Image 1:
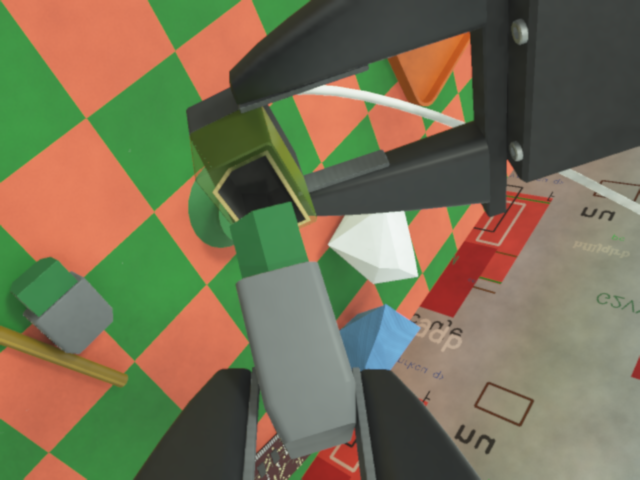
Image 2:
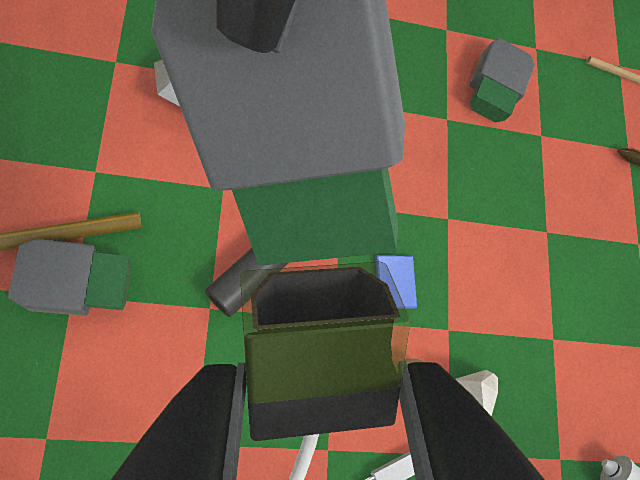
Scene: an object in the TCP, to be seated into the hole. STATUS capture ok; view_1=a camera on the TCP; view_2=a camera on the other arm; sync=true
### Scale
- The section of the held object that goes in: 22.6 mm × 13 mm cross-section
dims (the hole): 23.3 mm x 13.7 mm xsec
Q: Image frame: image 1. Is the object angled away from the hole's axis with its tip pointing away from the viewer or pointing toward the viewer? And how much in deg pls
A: toward, 14.5°
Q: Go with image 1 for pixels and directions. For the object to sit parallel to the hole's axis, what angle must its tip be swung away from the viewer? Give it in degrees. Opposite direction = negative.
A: 14.5
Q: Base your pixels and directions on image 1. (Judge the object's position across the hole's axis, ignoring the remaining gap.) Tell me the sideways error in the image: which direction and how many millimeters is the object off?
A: Left, 1.0 mm
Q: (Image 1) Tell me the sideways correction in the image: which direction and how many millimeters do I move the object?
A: Right, 1.0 mm
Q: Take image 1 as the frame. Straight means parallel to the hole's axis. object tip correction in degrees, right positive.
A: 1.8
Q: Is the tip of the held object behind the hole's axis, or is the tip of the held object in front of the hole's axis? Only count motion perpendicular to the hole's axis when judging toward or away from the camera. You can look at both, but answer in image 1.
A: in front
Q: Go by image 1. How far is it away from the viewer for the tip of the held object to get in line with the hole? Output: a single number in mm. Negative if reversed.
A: 1.1
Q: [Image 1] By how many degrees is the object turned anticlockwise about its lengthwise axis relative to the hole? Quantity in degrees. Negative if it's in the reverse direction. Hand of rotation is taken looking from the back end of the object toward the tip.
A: -17.3
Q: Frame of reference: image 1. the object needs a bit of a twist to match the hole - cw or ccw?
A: ccw
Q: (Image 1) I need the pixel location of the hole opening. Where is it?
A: [260, 201]
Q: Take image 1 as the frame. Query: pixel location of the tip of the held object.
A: [264, 235]
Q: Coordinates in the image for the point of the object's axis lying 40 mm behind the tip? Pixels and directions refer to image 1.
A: [314, 419]
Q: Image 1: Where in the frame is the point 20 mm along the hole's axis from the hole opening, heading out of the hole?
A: [276, 266]
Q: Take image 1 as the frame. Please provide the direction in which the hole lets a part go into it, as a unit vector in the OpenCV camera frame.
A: [-0.24, -0.72, 0.65]
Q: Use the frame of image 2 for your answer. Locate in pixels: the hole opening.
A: [321, 294]
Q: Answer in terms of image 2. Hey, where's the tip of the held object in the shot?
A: [331, 237]
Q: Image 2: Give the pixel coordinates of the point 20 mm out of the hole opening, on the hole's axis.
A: [325, 195]
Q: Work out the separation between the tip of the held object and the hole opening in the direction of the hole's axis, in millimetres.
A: 11.8 mm
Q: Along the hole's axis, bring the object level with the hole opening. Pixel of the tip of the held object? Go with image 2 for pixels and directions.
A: [328, 292]
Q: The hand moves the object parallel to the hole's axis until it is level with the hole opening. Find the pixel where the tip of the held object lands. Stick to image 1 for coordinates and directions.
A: [255, 199]
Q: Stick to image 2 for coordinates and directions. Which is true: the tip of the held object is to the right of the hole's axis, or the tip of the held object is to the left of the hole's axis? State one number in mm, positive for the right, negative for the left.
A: 1.2
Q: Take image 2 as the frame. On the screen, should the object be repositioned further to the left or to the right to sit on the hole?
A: It should be repositioned further to the left.
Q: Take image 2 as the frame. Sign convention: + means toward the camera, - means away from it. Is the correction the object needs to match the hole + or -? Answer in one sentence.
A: The correction is +.
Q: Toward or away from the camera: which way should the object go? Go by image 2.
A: Toward the camera
